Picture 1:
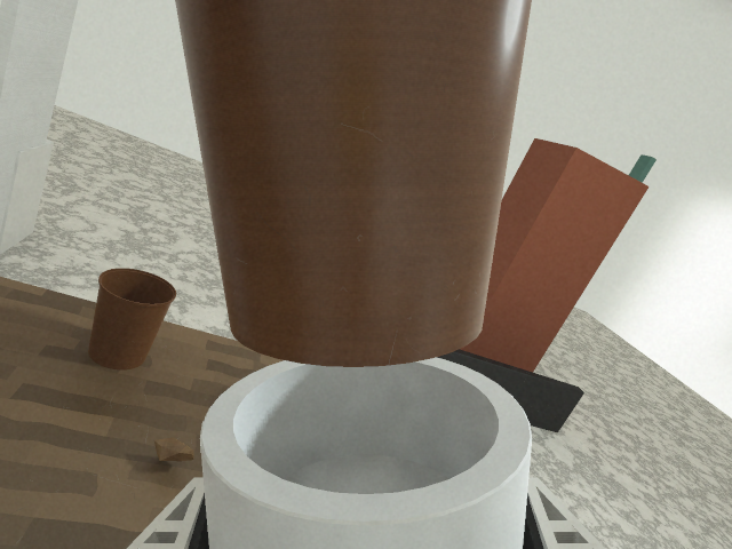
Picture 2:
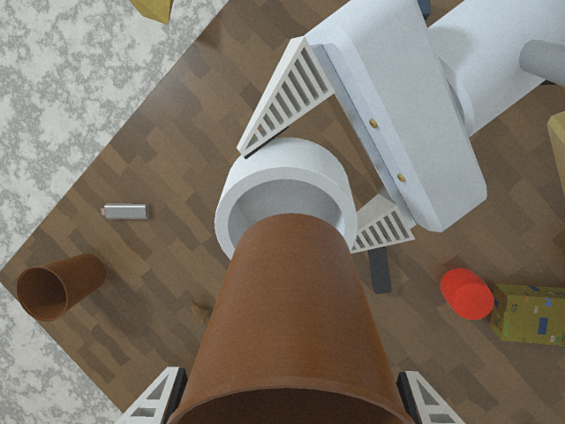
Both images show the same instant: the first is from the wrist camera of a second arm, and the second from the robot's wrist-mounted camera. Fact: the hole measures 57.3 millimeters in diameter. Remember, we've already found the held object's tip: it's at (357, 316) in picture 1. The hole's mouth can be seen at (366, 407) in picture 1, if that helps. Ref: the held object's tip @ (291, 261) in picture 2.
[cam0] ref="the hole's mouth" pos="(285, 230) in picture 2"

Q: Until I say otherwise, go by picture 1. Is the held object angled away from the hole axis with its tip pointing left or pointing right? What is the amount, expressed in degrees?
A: 0°
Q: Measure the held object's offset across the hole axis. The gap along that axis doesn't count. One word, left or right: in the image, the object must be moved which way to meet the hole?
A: right
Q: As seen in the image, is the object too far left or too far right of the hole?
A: Too far left
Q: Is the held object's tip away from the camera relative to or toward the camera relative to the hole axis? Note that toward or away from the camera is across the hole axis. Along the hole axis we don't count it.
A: toward
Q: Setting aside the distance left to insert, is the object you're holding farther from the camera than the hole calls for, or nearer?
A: Nearer
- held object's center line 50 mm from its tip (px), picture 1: (355, 56)
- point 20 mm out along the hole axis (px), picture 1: (366, 321)
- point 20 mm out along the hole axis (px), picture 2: (284, 257)
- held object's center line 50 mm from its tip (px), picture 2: (291, 363)
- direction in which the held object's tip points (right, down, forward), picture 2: [0.03, -0.55, 0.83]
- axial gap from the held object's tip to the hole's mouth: 0.0221 m
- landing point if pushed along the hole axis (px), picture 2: (292, 231)
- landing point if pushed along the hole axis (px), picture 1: (357, 413)
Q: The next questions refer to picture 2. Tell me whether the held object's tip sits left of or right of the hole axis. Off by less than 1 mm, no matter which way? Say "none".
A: right
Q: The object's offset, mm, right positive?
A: 3.1 mm
